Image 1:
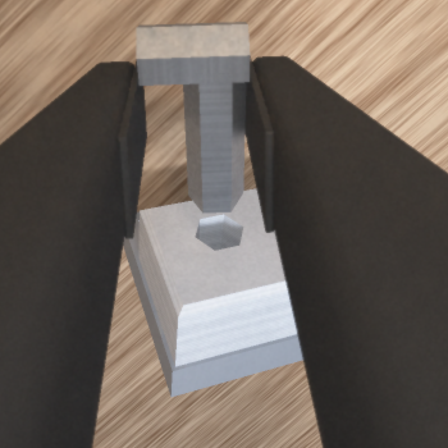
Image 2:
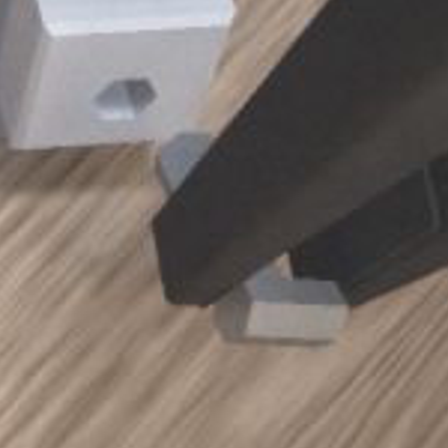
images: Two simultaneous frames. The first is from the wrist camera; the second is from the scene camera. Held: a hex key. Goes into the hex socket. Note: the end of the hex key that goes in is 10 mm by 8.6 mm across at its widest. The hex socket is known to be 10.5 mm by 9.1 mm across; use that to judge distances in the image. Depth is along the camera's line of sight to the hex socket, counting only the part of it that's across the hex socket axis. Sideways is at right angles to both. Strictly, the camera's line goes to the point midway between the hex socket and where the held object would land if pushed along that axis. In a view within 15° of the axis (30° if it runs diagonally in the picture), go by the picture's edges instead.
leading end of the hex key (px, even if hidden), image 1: (215, 196)
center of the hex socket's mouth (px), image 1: (219, 231)
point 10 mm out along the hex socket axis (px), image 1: (223, 194)
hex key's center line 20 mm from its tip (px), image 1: (215, 113)
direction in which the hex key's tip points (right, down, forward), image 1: [0.01, 0.78, 0.62]
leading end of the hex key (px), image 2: (181, 151)
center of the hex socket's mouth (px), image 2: (124, 99)
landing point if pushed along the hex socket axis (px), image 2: (158, 71)
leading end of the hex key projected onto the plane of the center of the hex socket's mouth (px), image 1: (210, 257)
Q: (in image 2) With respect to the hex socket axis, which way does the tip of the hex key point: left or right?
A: left
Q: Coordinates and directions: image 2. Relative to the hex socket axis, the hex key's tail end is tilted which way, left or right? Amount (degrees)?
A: 7.8° right
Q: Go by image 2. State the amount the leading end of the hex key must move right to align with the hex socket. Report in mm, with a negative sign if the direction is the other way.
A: -6
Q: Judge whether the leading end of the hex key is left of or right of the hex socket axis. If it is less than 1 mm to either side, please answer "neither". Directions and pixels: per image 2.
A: right
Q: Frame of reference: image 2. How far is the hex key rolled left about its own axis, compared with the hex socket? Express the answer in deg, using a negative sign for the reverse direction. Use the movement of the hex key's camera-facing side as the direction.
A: -16.6
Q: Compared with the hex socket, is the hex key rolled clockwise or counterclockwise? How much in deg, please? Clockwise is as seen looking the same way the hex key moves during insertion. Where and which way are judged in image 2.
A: 16.6° clockwise
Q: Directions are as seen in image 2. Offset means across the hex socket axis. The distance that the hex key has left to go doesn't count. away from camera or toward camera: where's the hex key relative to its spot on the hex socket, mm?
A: toward camera, 4 mm
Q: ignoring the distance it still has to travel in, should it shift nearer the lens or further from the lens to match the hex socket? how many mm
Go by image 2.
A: further from the lens, 4 mm
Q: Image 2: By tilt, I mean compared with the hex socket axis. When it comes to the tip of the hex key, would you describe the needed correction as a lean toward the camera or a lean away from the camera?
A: Toward
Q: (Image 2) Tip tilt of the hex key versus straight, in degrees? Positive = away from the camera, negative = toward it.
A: +2.2°
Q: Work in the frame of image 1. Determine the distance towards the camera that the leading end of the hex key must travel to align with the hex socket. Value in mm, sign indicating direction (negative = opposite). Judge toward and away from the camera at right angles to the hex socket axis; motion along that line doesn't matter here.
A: -7
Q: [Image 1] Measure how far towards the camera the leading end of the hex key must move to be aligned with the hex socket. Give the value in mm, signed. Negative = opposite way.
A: -7
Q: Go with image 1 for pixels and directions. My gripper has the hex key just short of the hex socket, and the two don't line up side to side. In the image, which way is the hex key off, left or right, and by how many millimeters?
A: Left, 1 mm
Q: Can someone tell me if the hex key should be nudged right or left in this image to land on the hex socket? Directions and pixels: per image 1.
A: It should be nudged right.
